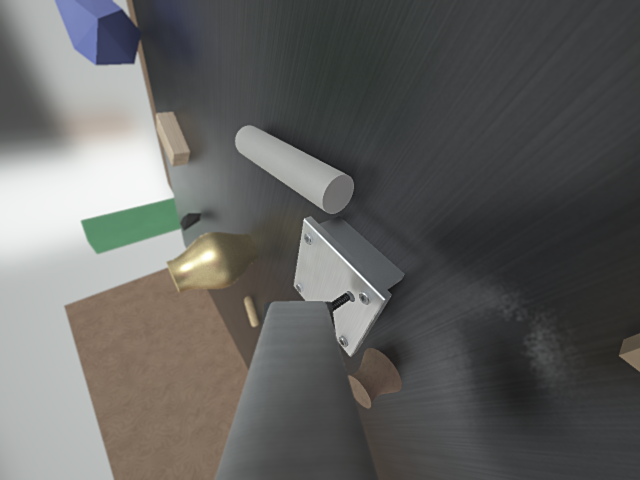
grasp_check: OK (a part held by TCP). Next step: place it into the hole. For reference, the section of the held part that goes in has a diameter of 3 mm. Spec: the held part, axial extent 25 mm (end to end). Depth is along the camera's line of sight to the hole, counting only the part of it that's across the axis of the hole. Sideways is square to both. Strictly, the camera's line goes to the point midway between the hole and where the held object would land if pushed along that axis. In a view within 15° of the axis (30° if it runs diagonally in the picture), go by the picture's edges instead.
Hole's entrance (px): (350, 296)
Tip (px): (347, 296)
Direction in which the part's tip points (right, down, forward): [0.78, -0.39, 0.49]
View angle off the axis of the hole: 58.0 degrees
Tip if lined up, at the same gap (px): (344, 300)
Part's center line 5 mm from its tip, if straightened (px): (336, 303)
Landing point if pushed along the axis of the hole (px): (353, 292)
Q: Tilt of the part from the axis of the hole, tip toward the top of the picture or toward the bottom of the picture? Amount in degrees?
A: 1.7 degrees up
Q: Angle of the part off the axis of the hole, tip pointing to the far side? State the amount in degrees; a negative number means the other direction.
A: -2.8
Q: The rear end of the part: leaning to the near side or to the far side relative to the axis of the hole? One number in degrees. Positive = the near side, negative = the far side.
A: -2.8
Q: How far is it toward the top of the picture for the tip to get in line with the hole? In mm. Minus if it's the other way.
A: -0.6
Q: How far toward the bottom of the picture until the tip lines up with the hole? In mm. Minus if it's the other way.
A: +0.6
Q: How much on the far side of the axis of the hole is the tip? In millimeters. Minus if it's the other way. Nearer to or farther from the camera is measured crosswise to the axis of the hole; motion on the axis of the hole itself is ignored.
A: -2.9
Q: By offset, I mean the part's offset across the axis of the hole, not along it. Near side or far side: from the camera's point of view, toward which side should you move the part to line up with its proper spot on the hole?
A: Far side
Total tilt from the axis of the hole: 3.3 degrees
